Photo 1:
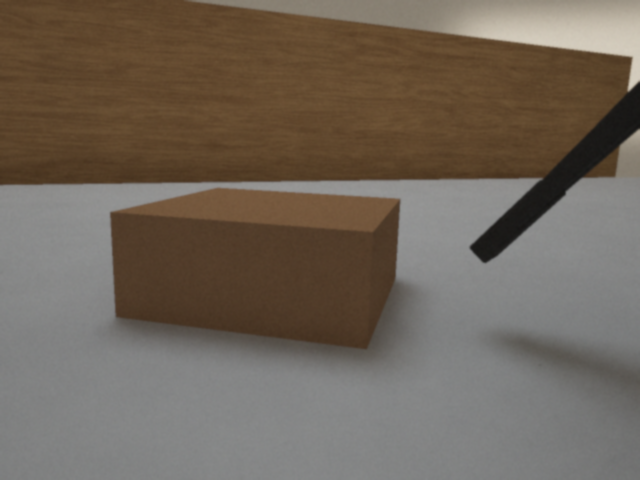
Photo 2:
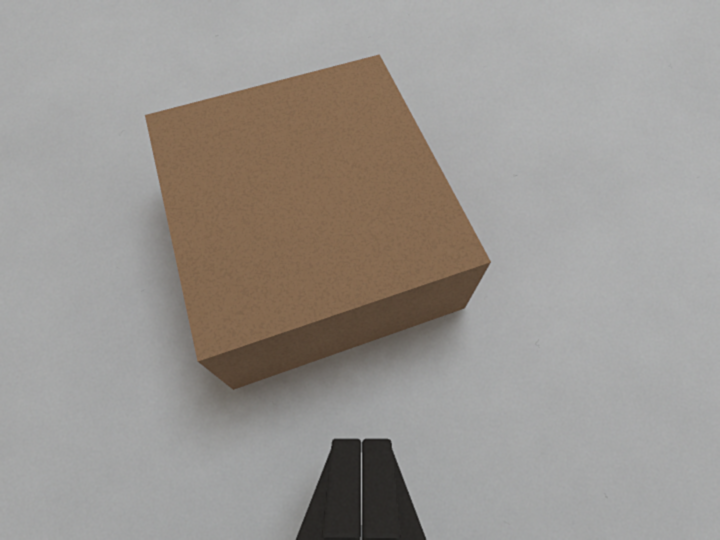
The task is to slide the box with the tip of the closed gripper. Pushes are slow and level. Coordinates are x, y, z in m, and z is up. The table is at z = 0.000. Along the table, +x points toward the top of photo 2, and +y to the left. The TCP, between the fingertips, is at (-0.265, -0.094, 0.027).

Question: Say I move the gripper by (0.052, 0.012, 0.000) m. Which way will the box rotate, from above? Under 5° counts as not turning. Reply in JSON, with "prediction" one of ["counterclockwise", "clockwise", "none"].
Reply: {"prediction": "none"}
